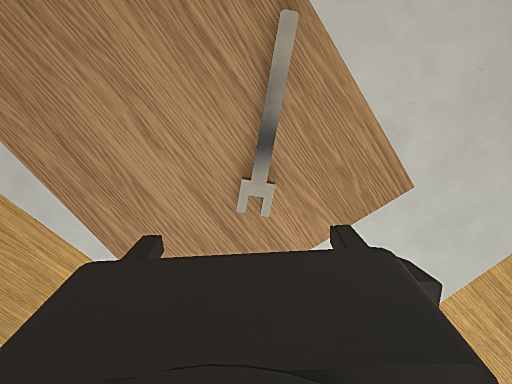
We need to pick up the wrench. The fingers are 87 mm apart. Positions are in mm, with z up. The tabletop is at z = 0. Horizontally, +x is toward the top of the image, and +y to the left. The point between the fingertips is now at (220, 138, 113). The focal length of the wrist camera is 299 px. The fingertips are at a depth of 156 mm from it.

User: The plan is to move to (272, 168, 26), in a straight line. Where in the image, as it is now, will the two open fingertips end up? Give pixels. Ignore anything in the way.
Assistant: (149, 121) and (267, 113)

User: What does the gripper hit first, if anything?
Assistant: Nothing

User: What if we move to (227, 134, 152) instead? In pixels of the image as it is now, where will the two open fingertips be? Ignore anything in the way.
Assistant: (141, 275) and (365, 263)

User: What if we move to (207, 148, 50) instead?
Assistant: (176, 215) and (295, 208)
